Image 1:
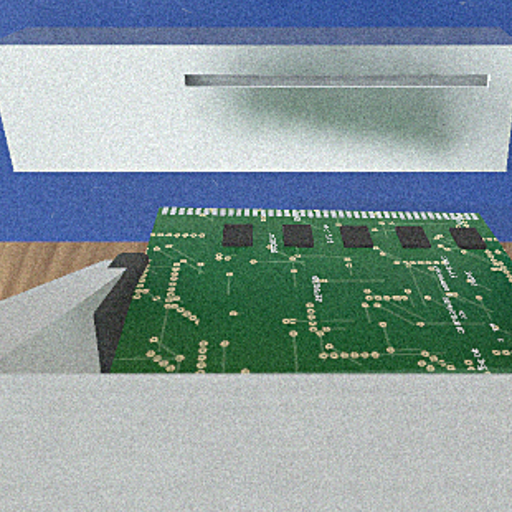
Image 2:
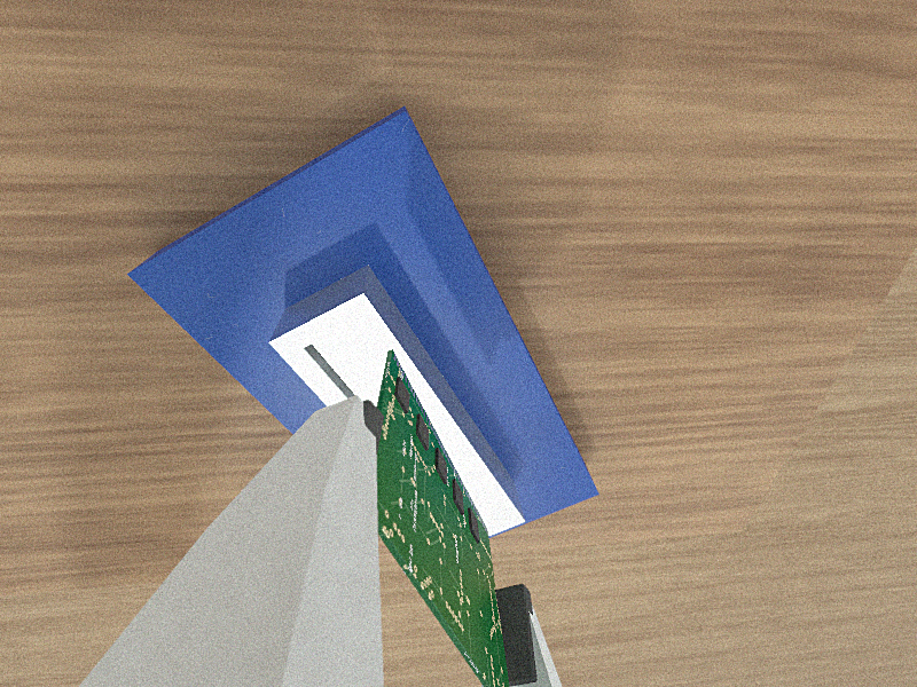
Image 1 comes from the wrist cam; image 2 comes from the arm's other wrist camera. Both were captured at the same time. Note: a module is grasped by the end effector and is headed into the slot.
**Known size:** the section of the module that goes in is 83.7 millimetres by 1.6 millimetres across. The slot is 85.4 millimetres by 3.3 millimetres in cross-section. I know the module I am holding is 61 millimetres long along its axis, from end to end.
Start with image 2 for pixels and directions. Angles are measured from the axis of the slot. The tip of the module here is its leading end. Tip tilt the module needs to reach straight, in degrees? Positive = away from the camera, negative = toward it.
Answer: -7°
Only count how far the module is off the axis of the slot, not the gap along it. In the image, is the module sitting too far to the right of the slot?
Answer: Yes
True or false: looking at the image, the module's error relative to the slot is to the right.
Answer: True
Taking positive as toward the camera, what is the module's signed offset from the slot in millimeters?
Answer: +11 mm
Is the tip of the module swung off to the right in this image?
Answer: Yes.
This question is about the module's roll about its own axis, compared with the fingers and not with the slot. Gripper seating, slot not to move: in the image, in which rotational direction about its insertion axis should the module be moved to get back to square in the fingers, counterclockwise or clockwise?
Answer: Counterclockwise
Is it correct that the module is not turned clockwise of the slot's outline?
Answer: No
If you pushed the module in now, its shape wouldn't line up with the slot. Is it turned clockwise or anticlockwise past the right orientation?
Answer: It's turned clockwise past it.
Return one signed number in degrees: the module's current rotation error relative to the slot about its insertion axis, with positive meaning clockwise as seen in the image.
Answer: 5
